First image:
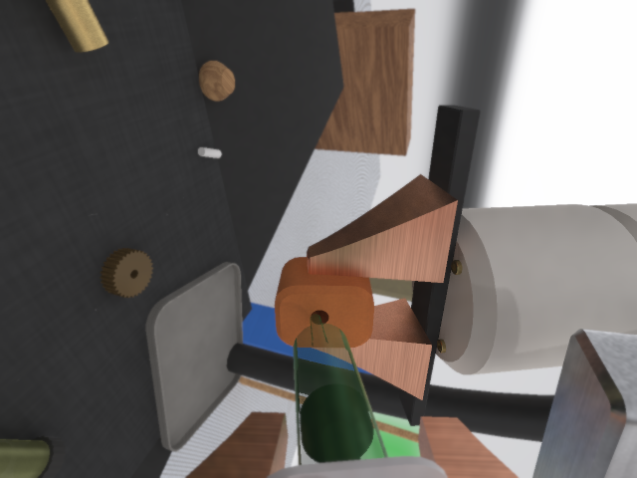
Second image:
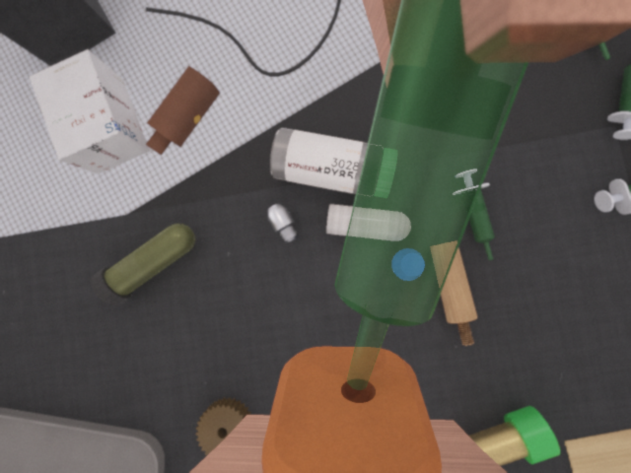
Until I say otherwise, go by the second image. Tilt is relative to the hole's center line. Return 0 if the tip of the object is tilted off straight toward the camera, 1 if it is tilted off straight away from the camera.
1

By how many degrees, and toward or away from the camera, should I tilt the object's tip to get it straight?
6 degrees, toward the camera.

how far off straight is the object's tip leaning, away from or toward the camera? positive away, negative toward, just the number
+6°

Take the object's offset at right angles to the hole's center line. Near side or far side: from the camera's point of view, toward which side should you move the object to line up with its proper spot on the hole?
Near side

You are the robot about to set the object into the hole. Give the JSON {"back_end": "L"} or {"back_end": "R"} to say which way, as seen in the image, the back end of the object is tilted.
{"back_end": "R"}

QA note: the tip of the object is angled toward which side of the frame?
Left
